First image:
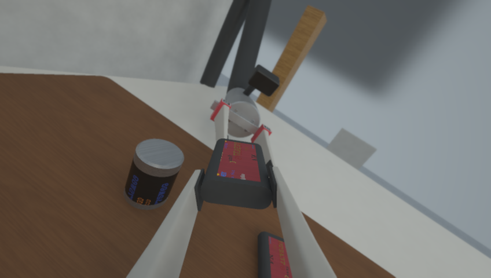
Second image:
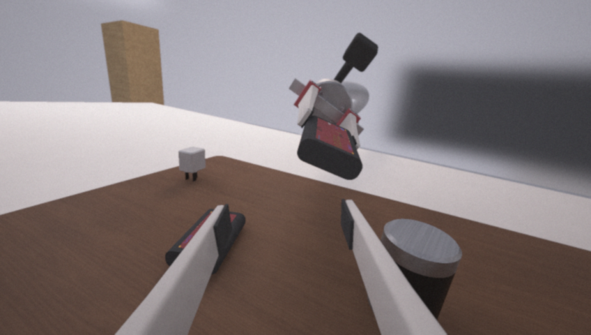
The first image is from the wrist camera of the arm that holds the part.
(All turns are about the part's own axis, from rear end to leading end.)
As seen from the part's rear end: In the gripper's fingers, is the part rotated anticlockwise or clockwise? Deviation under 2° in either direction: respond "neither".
clockwise
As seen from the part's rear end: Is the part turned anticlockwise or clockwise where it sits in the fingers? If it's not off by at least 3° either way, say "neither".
clockwise
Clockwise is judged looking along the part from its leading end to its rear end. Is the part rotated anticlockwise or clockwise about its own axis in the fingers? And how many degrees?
12.0° anticlockwise
